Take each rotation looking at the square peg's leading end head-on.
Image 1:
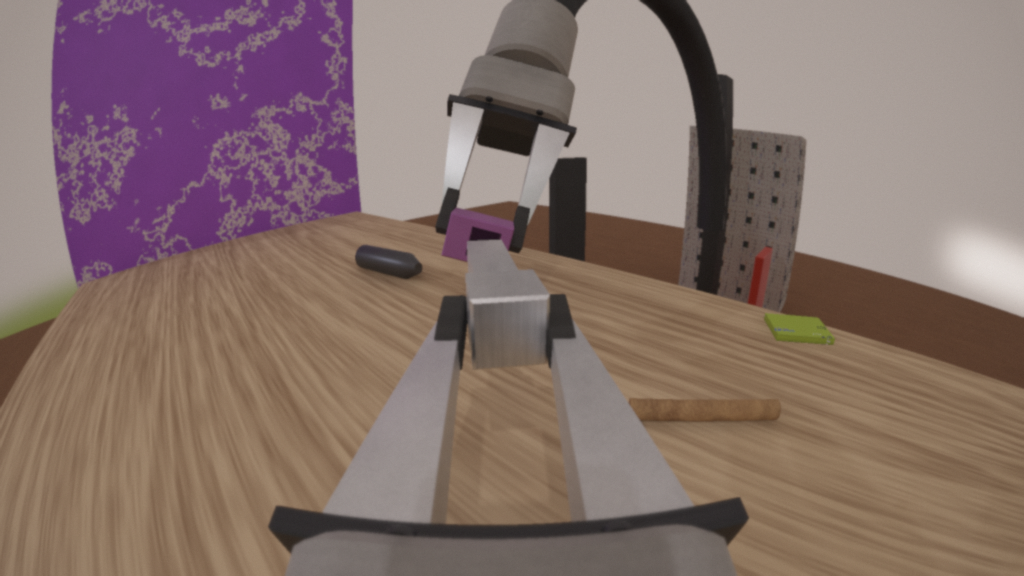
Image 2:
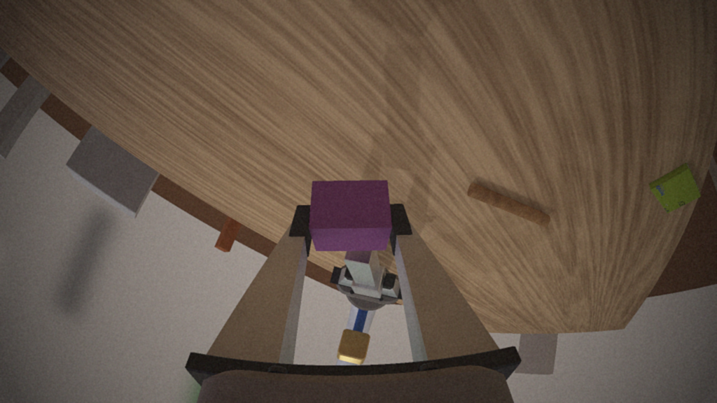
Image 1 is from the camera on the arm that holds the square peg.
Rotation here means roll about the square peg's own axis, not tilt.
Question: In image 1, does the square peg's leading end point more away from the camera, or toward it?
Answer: Away
